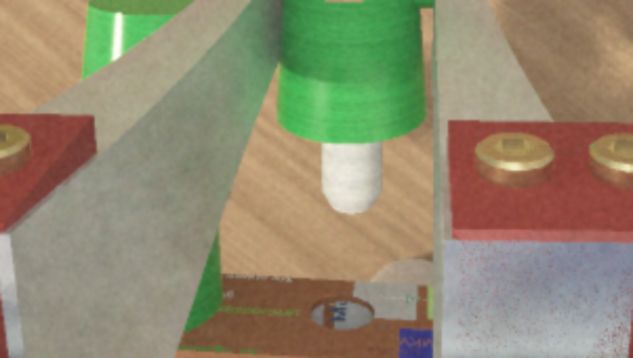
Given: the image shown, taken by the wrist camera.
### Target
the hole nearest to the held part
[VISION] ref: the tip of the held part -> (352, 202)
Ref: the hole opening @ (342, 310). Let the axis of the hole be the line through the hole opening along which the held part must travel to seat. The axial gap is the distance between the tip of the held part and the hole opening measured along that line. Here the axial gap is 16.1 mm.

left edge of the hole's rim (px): (309, 309)
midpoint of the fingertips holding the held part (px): (358, 2)
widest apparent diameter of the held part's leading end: 44 px
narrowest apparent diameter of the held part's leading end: 22 px
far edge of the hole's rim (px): (343, 294)
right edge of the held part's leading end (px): (374, 201)
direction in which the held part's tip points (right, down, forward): [-0.02, 0.96, 0.29]
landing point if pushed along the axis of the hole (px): (348, 281)
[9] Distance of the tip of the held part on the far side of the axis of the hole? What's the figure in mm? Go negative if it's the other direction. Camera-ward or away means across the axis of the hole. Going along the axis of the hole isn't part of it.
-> 10.5
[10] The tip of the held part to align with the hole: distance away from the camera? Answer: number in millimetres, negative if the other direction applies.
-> -10.5
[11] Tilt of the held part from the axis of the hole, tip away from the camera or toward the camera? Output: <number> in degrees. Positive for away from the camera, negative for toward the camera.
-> 5
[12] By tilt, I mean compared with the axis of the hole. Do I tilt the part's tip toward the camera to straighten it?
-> Yes.
